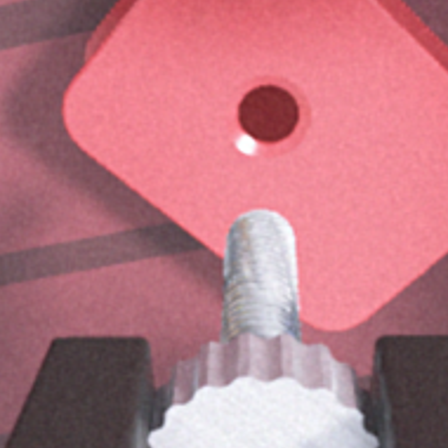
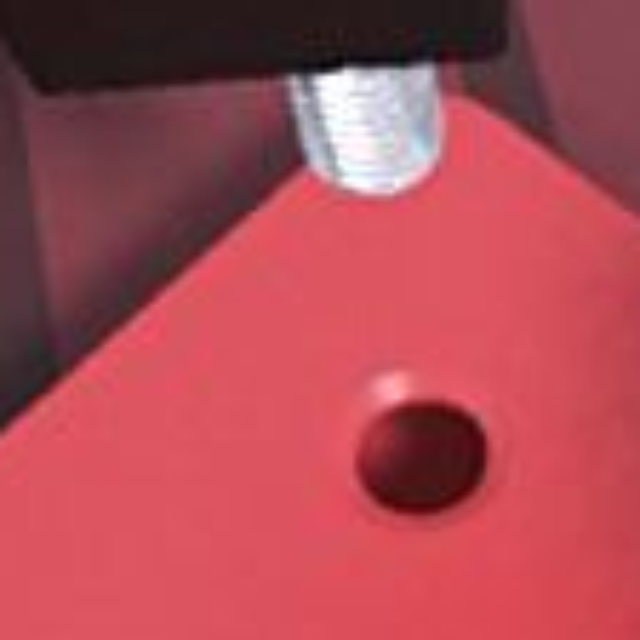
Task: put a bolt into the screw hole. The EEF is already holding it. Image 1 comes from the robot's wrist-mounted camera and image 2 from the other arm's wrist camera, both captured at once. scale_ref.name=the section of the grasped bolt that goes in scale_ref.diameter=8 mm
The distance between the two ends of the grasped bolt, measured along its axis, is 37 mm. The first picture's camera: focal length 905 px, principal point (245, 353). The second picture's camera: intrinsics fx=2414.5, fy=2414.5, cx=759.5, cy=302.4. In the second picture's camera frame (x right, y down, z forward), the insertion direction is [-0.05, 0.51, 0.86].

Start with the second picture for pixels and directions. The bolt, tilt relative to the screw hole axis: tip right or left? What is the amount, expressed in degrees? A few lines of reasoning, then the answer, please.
Tip at (373, 140)
10 mm back along its center line: (355, 31)
If it were straight, that would be at (355, 31)
The difference has a component of 0.3 px left
At about 19.35 px/mm, that's 0.3 / 19.35 = 0.0 mm
Its back end leans asin(0.0 / 10) = 0° that way
=> 0 degrees
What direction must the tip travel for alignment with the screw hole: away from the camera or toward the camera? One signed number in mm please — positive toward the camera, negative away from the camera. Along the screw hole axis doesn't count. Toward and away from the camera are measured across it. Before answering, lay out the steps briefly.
The second picture: tip at (373, 140), screw hole at (420, 449)
The first picture: tip at (259, 238), screw hole at (268, 117)
Let g be the gap along the axis, d the offset away from the second picture's camera, and s the offset to the right in the second picture
s ≈ 0.2 mm
In the second picture it looks 17.5 mm out along the axis: 0.46 g + 0.89 d = 17.5
In the first picture it looks -1.3 mm across the axis (right is positive): -0.99 d - 0.12 s = -1.3
Solving: g = 35.5 mm, d = 1.3 mm
=> 1.3
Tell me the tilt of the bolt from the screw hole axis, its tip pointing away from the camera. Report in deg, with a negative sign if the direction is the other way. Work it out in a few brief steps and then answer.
If it were straight, the bolt would be seen about 35° from end-on
It's seen about 35° from end-on
Its back end leans 35 - 35 = 0°
=> 0
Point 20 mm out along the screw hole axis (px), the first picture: (269, 179)
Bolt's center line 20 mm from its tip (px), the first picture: (260, 342)
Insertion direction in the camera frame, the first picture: [0.01, -0.60, 0.80]
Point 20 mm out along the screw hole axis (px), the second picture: (396, 298)
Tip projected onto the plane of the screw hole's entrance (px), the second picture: (420, 432)
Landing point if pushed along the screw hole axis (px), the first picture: (259, 117)
